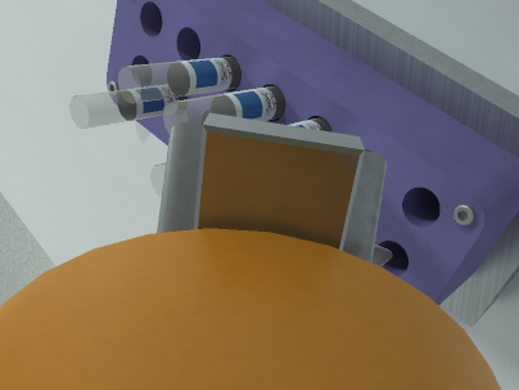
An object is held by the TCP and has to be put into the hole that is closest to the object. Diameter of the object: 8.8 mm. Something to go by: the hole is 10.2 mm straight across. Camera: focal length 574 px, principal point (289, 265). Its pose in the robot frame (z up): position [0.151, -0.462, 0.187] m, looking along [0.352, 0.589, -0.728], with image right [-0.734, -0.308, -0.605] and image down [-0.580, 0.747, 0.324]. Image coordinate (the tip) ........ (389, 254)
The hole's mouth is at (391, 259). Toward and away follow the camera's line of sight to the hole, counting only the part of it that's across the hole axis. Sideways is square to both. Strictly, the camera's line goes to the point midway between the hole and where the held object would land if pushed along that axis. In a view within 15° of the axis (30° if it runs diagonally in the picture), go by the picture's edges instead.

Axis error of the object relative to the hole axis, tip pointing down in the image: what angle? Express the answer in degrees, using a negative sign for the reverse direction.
18
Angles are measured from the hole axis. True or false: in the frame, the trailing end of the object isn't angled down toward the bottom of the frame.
True
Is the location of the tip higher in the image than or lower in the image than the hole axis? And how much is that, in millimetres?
1.3 mm higher
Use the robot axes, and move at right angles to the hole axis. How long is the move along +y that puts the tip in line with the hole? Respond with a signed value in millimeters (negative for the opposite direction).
5.6
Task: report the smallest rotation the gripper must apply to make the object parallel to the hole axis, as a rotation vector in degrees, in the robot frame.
[2, -20, 0]
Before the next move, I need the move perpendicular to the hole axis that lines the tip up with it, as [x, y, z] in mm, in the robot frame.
[1.1, 5.6, 0.0]
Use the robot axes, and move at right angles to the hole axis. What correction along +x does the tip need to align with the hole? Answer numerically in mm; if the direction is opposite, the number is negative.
1.1
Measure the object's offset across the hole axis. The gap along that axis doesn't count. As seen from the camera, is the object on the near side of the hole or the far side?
near
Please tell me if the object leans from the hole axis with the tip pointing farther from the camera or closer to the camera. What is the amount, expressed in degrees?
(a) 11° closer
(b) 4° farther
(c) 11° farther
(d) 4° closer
a
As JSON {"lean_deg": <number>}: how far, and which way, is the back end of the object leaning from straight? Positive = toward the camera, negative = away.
{"lean_deg": -11}
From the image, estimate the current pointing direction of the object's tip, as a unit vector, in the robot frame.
[-0.35, -0.04, -0.94]
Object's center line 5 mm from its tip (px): (374, 256)
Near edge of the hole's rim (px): (404, 250)
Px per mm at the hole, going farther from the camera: 3.1
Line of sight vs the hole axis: 34°
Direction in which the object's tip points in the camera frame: [0.84, -0.13, 0.53]
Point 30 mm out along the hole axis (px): (328, 300)
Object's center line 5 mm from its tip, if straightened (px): (379, 260)
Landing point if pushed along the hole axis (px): (403, 245)
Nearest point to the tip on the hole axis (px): (376, 268)
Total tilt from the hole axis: 21°
